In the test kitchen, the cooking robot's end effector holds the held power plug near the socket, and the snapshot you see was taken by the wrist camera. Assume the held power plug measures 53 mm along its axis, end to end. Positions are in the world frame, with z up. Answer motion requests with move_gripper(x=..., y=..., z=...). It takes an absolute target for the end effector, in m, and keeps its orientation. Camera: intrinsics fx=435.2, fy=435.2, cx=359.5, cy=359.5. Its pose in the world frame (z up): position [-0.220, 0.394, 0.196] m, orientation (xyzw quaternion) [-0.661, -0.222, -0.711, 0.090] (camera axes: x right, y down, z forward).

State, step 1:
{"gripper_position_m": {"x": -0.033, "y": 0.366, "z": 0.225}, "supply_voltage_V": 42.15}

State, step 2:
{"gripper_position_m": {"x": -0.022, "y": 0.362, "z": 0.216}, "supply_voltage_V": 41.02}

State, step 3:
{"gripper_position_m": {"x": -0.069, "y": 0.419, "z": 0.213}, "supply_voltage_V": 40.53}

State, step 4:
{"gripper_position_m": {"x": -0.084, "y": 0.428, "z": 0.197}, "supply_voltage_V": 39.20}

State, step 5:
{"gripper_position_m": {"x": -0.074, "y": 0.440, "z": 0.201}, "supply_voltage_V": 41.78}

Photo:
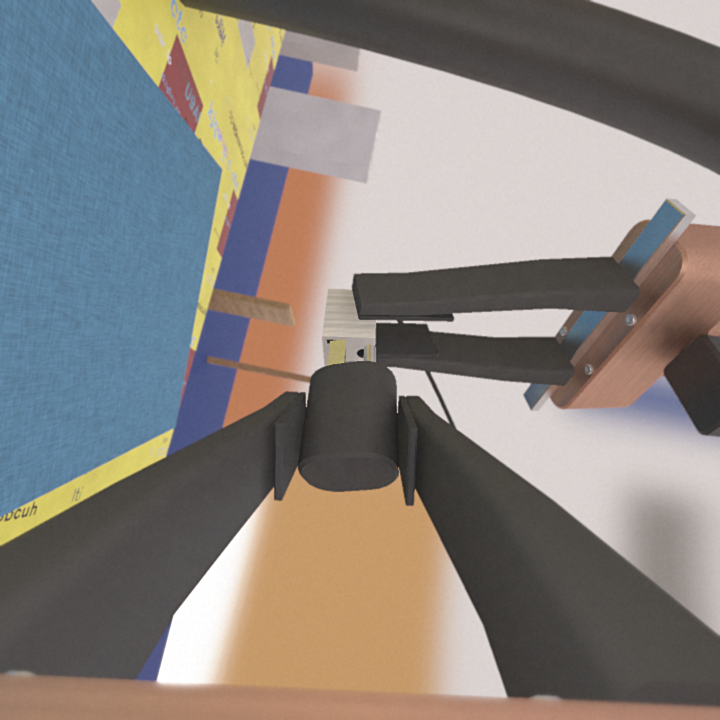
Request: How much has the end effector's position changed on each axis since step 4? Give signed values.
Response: {"x": 0.010, "y": 0.012, "z": 0.004}
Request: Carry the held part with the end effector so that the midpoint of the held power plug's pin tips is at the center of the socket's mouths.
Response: move_gripper(x=-0.069, y=0.440, z=0.199)
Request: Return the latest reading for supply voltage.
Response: 41.78 V
